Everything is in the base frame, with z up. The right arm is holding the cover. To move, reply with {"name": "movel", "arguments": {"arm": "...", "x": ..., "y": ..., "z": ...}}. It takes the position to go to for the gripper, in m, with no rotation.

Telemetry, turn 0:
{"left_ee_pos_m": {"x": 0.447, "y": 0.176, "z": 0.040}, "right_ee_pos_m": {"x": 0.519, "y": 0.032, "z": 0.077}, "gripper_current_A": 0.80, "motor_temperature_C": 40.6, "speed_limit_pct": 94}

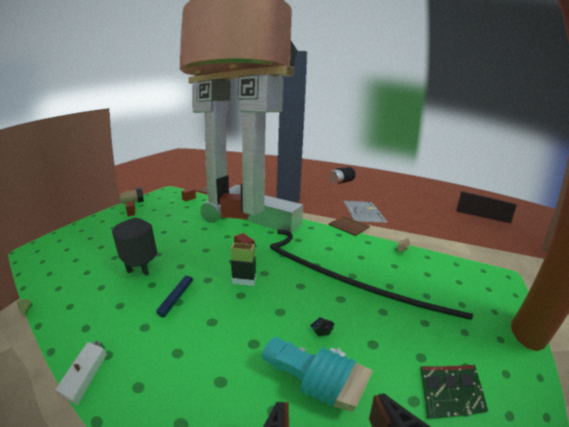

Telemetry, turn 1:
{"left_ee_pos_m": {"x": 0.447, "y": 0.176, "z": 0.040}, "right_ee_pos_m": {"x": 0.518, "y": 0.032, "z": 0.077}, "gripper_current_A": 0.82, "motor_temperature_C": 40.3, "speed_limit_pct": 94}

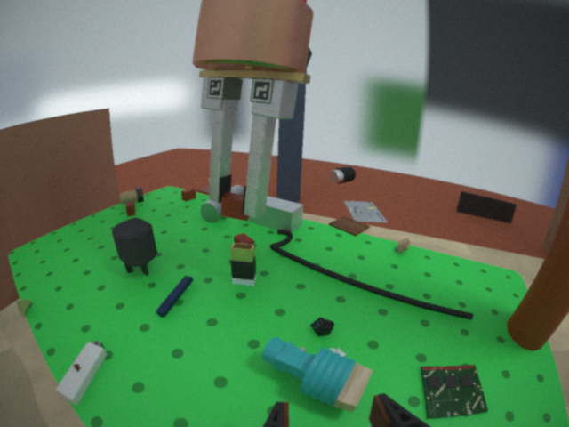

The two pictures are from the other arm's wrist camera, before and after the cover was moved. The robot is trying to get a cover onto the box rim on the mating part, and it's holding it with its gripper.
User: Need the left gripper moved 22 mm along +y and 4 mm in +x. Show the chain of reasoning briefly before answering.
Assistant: Now at {"x": 0.447, "y": 0.176, "z": 0.040}
Move by {"x": 0.004, "y": 0.022, "z": 0.000}
x: 0.447 + 0.004 = 0.451
y: 0.176 + 0.022 = 0.198
z: 0.040 + 0.000 = 0.040
So: {"name": "movel", "arguments": {"arm": "left", "x": 0.451, "y": 0.198, "z": 0.040}}
